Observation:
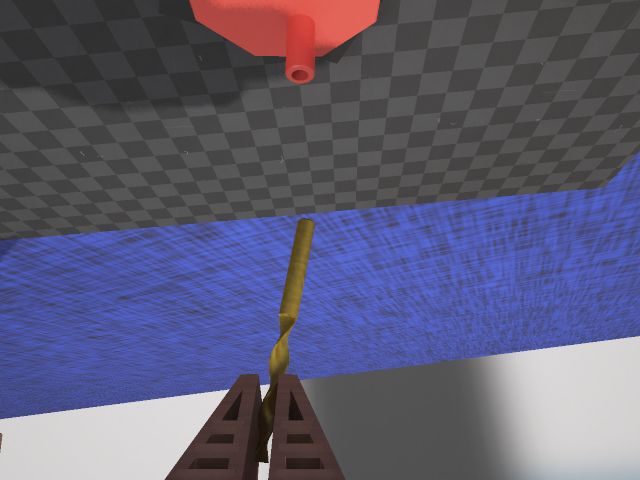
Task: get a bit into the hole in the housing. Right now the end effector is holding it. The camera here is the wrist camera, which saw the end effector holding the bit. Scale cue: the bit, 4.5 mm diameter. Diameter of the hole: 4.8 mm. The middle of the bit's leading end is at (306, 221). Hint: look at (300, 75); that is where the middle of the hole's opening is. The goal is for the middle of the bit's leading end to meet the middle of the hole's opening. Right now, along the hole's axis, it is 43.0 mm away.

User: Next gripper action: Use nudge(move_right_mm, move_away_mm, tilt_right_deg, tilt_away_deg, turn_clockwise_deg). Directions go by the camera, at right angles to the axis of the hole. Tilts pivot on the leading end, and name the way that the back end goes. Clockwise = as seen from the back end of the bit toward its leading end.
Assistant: nudge(-2.2, 0.4, 10, 6, 0)
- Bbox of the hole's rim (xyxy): [291, 70, 308, 80]
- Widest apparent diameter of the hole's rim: 17 px
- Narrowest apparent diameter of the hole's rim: 11 px
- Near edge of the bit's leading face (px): (307, 218)
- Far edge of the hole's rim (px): (300, 80)
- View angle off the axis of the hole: 54°
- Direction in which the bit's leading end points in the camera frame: [0.17, -0.91, 0.37]
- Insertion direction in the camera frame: [0.00, -0.97, 0.26]
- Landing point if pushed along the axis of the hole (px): (308, 74)
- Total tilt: 12°
